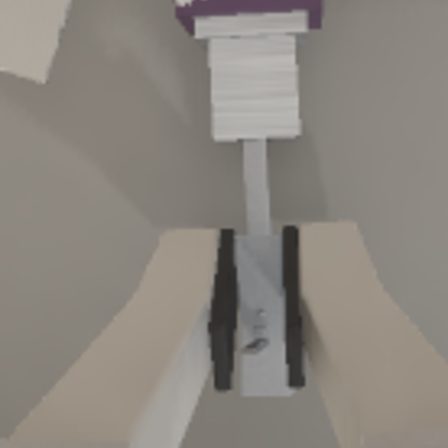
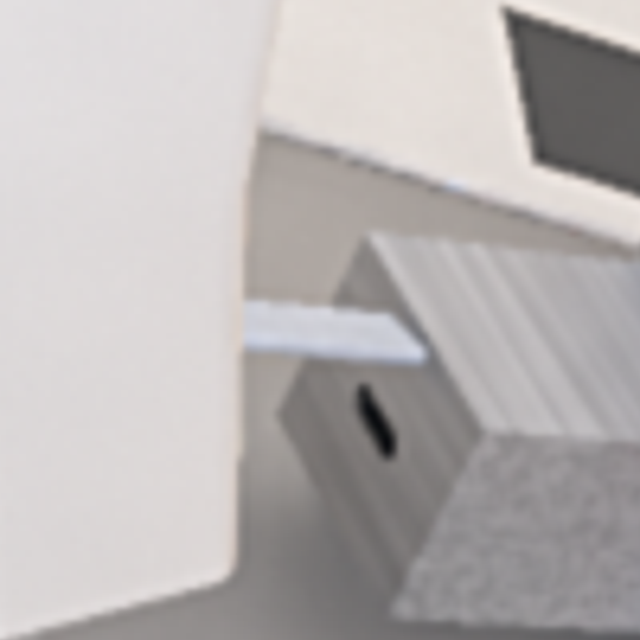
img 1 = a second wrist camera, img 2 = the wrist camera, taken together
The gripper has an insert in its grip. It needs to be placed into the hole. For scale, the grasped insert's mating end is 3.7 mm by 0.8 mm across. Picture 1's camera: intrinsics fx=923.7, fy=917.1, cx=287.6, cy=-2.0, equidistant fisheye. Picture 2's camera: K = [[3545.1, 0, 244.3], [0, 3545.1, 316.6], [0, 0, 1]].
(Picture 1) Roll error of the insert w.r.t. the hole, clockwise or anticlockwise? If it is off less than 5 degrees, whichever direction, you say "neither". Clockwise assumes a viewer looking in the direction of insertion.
anticlockwise
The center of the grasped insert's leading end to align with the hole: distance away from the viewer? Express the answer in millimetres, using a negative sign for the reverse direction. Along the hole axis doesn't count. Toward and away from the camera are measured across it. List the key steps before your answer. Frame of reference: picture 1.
Picture 1: tip at (253, 139), hole at (258, 139)
Picture 2: tip at (405, 340), hole at (375, 422)
Let g be the gap along the axis, d the offset away from picture 1's camera, and s the offset to the right in picture 1
s ≈ -0.7 mm
In picture 1 it looks -0.1 mm out along the axis: 1.0 g + 0.05 d = -0.1
In picture 2 it looks -3.5 mm across the axis (down is positive): 0.76 d + 0.65 s = -3.5
Solving: g = 0.1 mm, d = -4.0 mm
Answer: 4.0
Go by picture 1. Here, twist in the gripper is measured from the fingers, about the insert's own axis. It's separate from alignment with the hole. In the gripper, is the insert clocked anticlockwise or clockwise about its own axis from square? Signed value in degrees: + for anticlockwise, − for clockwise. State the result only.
11
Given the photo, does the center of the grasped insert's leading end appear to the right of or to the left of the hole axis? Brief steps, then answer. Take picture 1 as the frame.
Tip at (253, 139), hole at (258, 139)
Gap along the axis ≈ 0.1 mm
Pushed straight in, it lands at (253, 138)
Its miss has a component of 4.6 px to the left
Scale that way ≈ 6.41 px/mm
Offset = 4.6 / 6.41 = 0.7 mm
Answer: left
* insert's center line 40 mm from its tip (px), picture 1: (268, 393)
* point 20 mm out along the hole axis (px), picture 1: (265, 264)
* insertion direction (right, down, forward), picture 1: [-0.06, -0.98, 0.20]
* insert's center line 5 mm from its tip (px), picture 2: (303, 330)
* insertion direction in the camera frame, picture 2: [0.87, 0.09, 0.49]
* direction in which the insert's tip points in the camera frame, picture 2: [0.87, 0.09, 0.49]
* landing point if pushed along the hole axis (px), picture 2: (408, 340)
